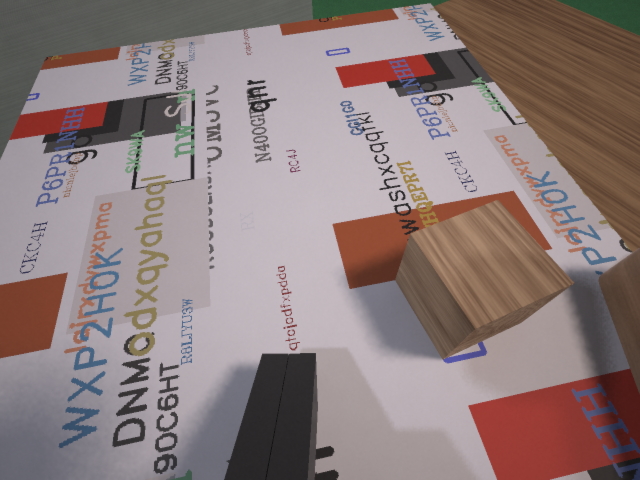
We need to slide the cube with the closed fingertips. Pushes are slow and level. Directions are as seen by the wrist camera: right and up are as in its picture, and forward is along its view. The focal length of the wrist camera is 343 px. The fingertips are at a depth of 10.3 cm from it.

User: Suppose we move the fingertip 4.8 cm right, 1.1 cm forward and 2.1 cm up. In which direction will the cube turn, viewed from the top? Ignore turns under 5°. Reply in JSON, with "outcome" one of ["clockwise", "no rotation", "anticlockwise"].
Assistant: {"outcome": "no rotation"}
